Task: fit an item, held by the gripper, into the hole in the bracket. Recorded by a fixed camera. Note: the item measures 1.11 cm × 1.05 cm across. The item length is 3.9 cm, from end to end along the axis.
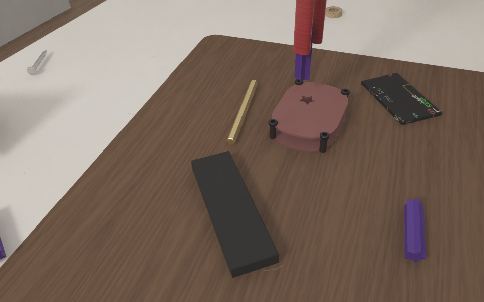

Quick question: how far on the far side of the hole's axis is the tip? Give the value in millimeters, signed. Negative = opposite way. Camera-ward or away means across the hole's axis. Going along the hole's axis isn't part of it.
+1.1

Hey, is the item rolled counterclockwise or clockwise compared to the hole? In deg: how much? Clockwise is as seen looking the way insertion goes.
Can't tell exactly from this view: somewhere between 32° clockwise and 3° clockwise. I'd look again from closer, or from another side.

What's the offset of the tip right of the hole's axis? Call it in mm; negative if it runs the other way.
-5.1
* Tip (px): (302, 77)
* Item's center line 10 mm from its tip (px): (303, 65)
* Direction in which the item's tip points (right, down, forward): [0.03, 0.73, 0.68]
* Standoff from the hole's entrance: 19.4 mm
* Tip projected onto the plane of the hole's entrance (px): (300, 98)
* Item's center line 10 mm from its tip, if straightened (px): (303, 65)
